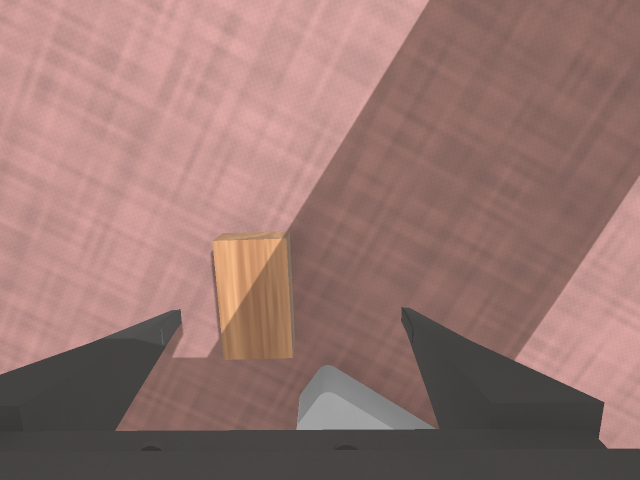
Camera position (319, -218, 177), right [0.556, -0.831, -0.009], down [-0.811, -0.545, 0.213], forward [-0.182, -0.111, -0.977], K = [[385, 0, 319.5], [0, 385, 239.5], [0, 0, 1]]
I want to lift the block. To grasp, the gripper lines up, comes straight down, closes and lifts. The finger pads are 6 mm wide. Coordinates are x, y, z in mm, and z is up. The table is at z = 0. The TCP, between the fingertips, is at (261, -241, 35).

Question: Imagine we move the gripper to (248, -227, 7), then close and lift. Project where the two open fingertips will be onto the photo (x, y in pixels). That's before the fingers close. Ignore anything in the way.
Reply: (162, 296) and (348, 294)

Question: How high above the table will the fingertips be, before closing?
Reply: 7 mm

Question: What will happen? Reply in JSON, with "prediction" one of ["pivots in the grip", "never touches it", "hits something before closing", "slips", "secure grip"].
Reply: {"prediction": "secure grip"}
